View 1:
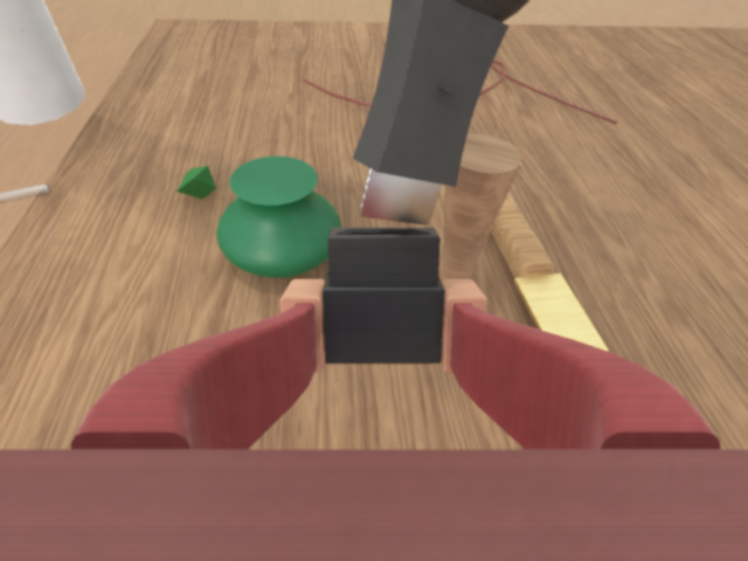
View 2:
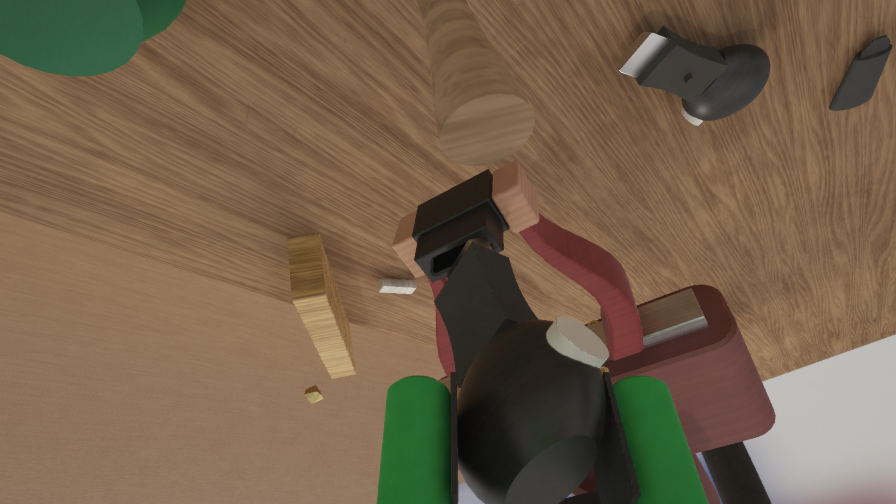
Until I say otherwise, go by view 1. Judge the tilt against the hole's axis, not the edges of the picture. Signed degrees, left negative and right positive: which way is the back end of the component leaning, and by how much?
+15.0°
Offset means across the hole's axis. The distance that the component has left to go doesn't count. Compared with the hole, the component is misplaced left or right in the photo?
Right
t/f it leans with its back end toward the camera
true
